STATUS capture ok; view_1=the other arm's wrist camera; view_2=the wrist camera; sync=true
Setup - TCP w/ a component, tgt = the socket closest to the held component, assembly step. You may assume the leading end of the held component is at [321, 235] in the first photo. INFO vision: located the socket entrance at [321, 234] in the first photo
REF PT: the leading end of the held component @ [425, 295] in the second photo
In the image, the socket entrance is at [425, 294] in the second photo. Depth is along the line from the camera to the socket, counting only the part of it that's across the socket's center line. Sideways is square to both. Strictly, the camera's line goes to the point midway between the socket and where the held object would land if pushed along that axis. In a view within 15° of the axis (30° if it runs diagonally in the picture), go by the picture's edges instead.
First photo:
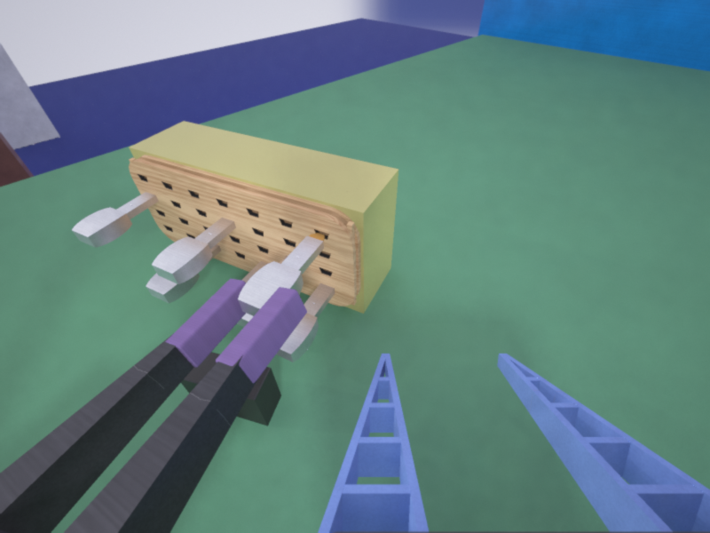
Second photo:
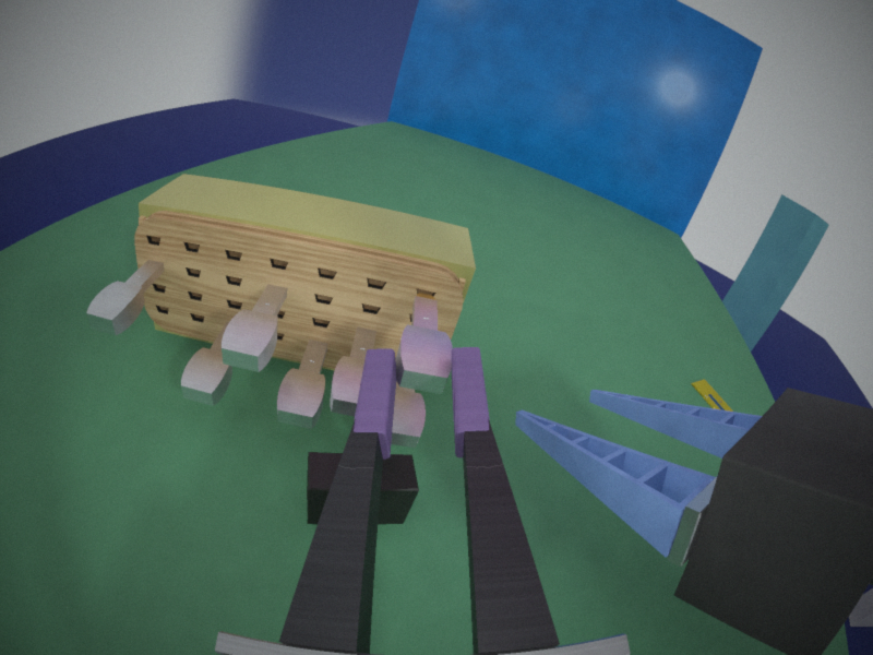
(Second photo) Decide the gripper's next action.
It's lined up and straight, so guide it straight in.
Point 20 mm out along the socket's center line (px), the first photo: [302, 257]
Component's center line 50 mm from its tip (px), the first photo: [266, 297]
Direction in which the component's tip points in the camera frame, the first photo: [0.45, -0.64, 0.63]
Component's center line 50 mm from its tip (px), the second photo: [423, 366]
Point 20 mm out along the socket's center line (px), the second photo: [424, 319]
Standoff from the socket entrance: 0.001 m
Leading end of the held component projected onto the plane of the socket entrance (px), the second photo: [425, 294]
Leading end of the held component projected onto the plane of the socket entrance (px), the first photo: [321, 234]
